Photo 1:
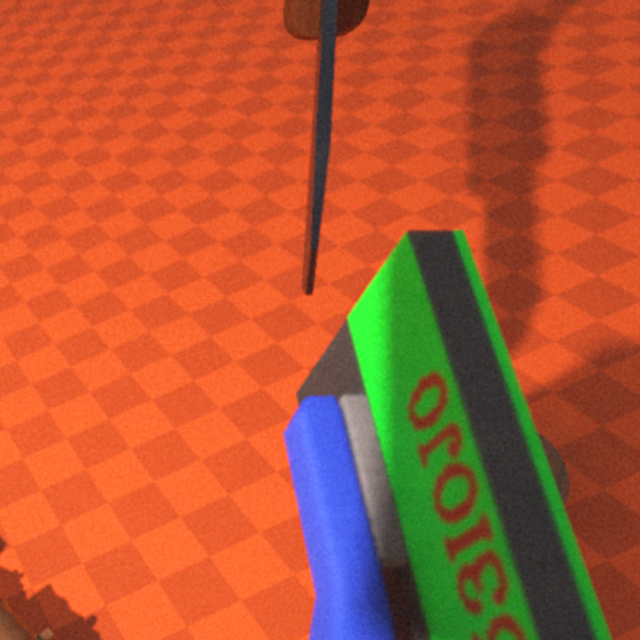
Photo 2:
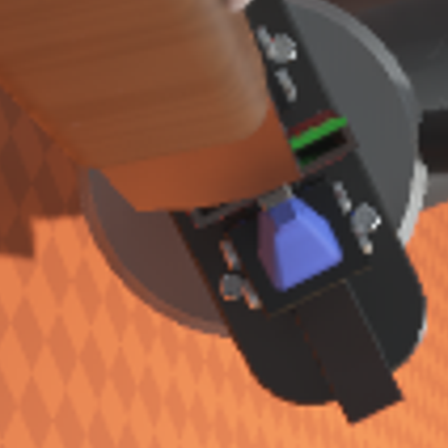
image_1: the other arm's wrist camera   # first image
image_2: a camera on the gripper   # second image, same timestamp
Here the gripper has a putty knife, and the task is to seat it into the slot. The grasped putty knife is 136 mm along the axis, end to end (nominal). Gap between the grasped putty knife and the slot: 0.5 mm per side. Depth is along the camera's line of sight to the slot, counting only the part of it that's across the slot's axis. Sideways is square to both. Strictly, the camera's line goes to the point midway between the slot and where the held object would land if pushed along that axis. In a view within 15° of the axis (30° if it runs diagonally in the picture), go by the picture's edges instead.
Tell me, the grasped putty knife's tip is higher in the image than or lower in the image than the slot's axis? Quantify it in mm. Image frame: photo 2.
3.5 mm lower
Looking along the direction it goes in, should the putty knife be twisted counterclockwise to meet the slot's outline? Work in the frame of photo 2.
Yes.
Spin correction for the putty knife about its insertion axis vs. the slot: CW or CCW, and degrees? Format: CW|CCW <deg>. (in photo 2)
CCW 16
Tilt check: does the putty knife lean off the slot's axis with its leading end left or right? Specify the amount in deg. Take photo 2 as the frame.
7° right
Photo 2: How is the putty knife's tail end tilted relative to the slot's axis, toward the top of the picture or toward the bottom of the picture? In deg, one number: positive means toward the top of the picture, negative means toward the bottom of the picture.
12
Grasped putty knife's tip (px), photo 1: (311, 273)
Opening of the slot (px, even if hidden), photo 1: (366, 325)
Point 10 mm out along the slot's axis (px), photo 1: (345, 246)
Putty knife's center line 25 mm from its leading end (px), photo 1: (320, 126)
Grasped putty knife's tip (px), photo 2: (224, 200)
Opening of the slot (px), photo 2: (270, 172)
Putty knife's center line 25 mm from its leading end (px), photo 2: (202, 164)
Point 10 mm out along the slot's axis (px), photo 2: (272, 173)
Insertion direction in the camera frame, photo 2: [0.01, -0.17, 0.98]
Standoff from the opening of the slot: 12.9 mm
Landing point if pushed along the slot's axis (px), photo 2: (224, 197)
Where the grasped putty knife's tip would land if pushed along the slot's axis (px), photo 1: (334, 367)
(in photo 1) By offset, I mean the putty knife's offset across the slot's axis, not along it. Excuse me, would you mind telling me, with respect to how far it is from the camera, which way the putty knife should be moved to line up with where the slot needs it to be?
Nearer the camera
